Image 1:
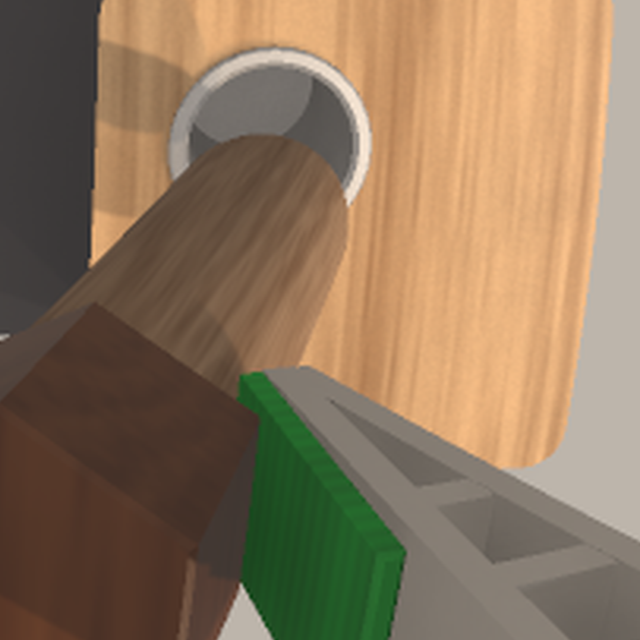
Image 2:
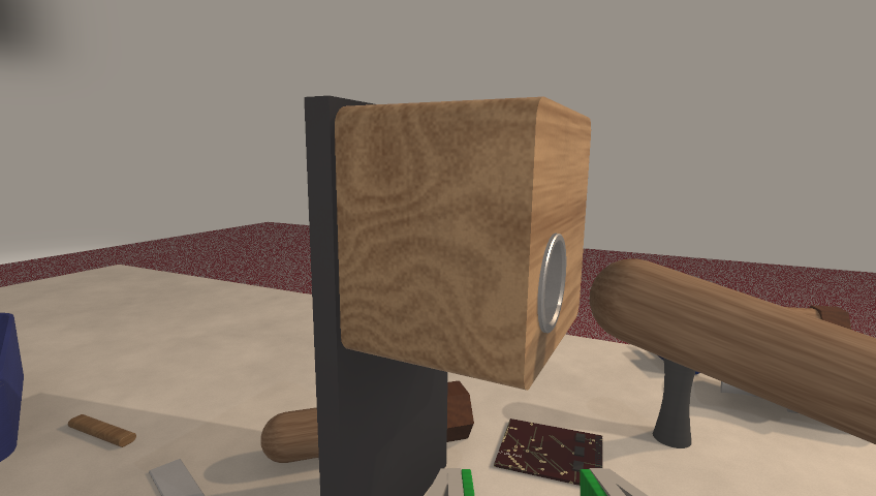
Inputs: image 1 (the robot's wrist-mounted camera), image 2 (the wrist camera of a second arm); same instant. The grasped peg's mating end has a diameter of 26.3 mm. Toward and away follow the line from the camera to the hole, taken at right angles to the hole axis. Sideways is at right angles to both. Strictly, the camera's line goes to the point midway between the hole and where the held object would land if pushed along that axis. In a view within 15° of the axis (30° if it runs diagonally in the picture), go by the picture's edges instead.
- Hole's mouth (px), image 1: (271, 150)
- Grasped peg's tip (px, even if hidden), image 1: (272, 201)
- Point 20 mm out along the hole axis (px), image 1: (283, 184)
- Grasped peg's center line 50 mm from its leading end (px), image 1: (200, 313)
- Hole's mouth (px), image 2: (555, 283)
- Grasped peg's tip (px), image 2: (592, 285)
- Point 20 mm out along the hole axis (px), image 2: (620, 291)
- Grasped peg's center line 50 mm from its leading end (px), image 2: (765, 349)
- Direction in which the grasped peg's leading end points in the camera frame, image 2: [-0.86, -0.34, 0.39]
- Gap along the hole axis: 10.8 mm
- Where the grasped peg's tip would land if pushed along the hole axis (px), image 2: (559, 281)
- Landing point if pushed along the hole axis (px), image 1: (266, 182)
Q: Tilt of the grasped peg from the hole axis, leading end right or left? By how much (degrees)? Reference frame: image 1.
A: Right, 13°
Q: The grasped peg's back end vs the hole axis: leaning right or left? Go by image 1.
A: Left
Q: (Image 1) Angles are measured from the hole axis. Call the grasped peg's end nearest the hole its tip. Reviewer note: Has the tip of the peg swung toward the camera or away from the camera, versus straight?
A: The tip has swung 6° away from the camera.
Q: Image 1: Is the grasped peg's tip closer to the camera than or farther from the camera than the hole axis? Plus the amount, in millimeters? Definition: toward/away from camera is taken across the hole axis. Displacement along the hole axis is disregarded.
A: Farther, 4.8 mm
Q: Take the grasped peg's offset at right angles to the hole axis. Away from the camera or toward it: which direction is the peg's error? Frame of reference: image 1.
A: Away from the camera.
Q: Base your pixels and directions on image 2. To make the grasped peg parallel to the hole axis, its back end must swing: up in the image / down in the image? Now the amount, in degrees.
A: Up, 14°
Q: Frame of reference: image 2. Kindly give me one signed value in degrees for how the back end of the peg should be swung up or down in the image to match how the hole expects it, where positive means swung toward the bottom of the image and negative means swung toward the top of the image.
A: -14°
